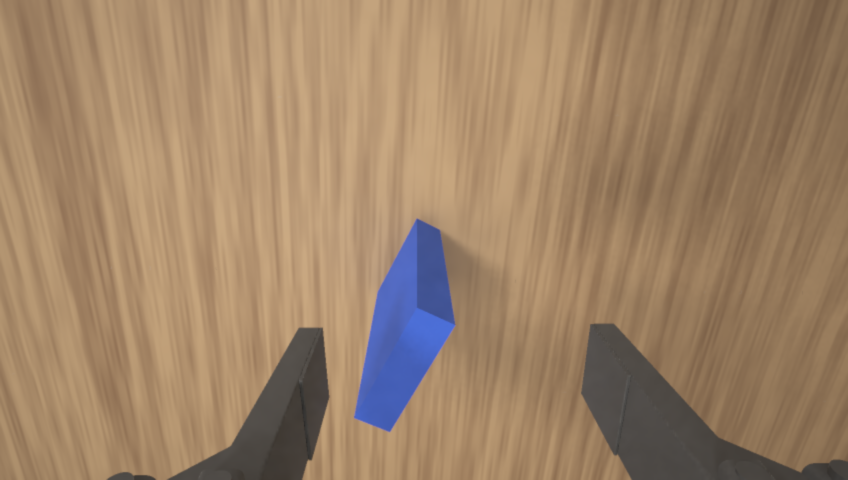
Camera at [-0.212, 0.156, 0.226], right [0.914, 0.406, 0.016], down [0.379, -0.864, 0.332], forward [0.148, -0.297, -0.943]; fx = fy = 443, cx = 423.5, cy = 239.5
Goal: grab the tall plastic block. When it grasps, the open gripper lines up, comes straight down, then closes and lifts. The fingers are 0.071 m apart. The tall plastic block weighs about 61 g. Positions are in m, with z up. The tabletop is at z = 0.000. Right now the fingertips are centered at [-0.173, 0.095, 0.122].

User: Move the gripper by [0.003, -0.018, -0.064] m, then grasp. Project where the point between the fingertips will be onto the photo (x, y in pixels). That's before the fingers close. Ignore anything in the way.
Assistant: [432, 308]

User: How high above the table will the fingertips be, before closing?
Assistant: 0.059 m

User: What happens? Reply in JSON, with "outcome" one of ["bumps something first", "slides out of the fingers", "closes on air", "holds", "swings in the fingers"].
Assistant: {"outcome": "holds"}

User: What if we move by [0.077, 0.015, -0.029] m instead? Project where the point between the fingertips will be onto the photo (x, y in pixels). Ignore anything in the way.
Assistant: [664, 353]

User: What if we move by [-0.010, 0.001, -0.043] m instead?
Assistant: [422, 279]

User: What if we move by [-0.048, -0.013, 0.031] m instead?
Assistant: [226, 423]
